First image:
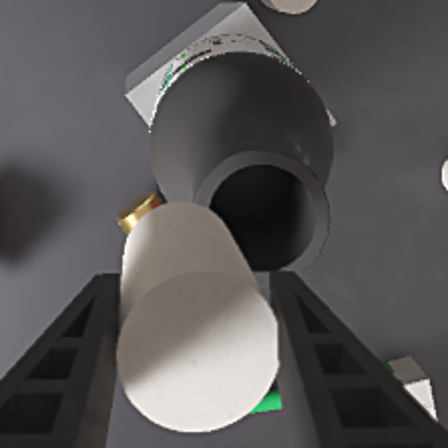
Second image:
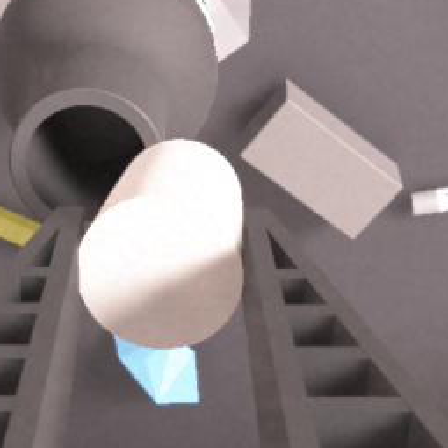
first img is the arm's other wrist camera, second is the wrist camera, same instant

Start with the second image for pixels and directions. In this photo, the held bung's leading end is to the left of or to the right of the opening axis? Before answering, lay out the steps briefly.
Leading end at (180, 198), opening at (87, 164)
Gap along the axis ≈ 19.4 mm
Pushed straight in, it lands at (179, 162)
Its miss has a component of 91.9 px right
Scale that way ≈ 5.0 px/mm
Offset = 91.9 / 5.0 = 18.4 mm
So: right
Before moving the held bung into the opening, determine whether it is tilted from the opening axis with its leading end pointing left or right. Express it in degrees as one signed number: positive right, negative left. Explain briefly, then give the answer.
Leading end at (180, 198)
30 mm back along its center line: (163, 260)
If it were straight, that would be at (182, 268)
The difference has a component of 19.9 px left
At about 6.28 px/mm, that's 19.9 / 6.28 = 3.2 mm
Its back end leans asin(3.2 / 30) = 6° that way, so its leading end points right
So: 6
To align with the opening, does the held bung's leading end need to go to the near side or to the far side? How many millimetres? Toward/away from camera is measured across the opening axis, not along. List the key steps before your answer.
The second image: leading end at (180, 198), opening at (87, 164)
The first image: leading end at (179, 255), opening at (261, 218)
Let g be the gap along the axis, d the offset away from the second image's camera, and s the offset to the right in the second image
s ≈ 18.4 mm
In the second image it looks 2.6 mm out along the axis: 0.35 g + 0.93 d - 0.11 s = 2.6
In the first image it looks 2.6 mm out along the axis: 0.33 g - 0.89 d - 0.32 s = 2.6
Solving: g = 19.4 mm, d = -2.3 mm
So: far side, 2.3 mm
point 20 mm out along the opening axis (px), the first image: (270, 251)
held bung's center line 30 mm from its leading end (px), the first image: (195, 332)
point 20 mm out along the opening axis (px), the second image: (79, 202)
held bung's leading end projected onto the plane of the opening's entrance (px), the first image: (180, 223)
